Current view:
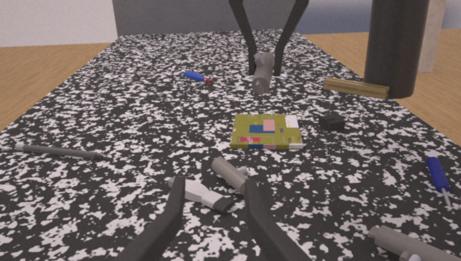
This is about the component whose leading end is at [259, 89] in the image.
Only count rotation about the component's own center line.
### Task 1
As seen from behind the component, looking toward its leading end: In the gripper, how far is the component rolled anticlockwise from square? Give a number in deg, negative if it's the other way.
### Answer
-21
